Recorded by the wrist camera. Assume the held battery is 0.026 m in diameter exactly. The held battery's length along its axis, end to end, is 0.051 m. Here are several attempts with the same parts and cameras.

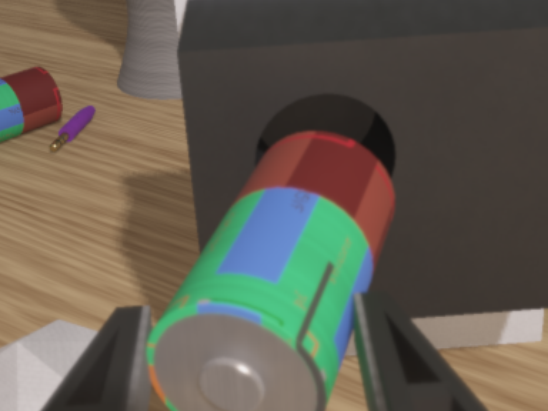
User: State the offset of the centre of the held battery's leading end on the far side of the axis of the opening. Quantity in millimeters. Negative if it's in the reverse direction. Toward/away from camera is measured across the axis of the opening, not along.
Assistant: 1.2

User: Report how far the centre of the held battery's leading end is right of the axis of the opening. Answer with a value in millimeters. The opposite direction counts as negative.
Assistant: -1.5
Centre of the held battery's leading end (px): (324, 194)
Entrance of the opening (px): (325, 160)
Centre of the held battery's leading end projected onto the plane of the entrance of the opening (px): (318, 167)

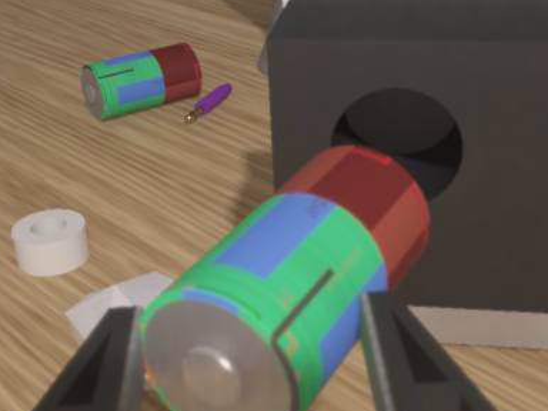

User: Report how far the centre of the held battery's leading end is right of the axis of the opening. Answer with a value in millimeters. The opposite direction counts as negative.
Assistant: -5.0
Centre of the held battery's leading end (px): (361, 211)
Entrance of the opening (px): (396, 150)
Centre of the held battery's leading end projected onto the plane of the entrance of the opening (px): (371, 148)

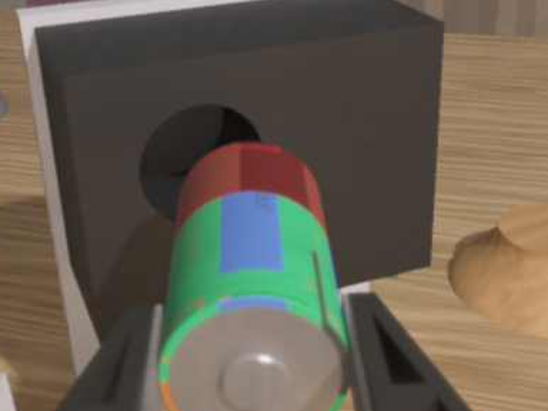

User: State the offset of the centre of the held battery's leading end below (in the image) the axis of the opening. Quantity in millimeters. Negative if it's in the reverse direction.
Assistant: -2.3

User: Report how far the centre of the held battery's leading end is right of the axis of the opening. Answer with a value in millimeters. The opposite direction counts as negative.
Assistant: 1.1
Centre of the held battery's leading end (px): (249, 205)
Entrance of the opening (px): (203, 166)
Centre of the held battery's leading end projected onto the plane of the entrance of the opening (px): (207, 155)

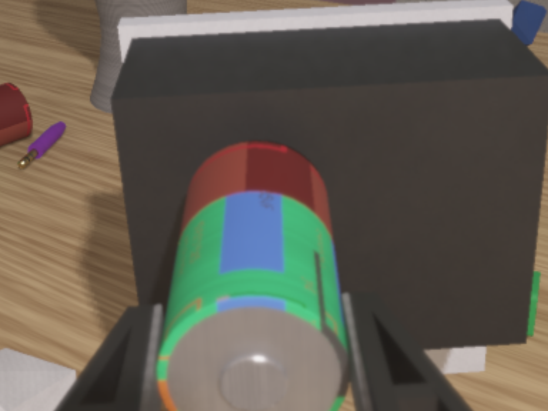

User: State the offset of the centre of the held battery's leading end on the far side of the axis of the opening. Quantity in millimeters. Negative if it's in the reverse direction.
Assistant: -5.0

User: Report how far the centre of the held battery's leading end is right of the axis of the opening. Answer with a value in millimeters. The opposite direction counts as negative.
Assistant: -0.2
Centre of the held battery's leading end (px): (257, 205)
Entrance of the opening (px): (257, 203)
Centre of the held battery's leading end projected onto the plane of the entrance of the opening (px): (256, 180)
